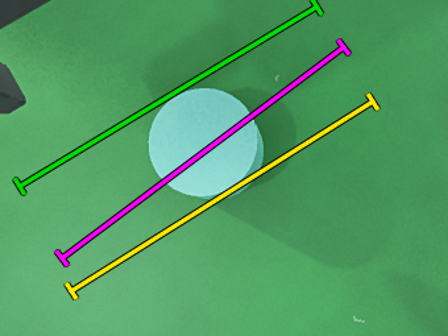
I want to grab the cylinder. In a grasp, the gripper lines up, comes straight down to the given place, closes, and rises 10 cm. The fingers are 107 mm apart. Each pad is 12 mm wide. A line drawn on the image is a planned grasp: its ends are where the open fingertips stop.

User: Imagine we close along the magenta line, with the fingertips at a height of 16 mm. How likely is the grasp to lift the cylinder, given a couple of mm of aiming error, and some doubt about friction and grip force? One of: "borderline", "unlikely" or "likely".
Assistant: likely
